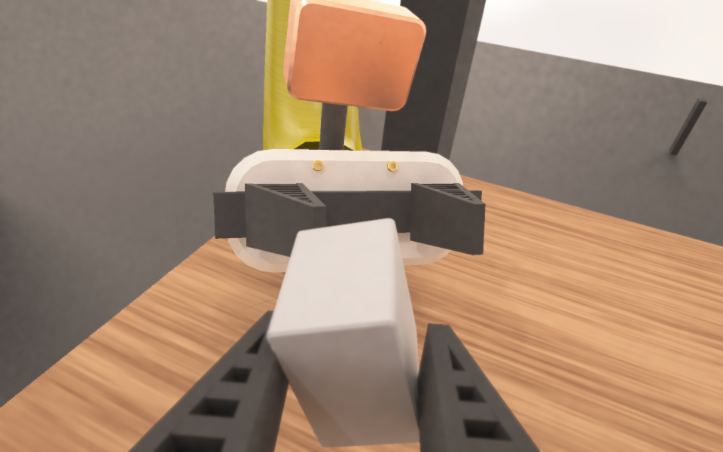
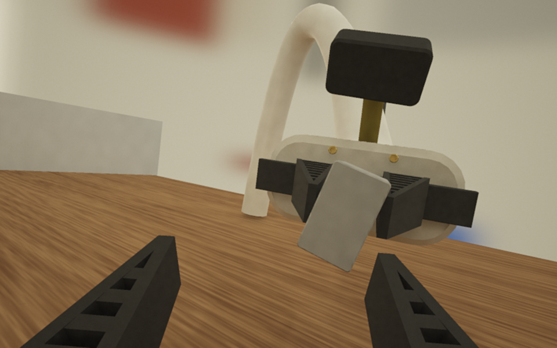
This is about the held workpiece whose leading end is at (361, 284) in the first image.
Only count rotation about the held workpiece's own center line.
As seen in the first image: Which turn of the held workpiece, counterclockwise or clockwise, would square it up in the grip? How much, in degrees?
Clockwise, 15°
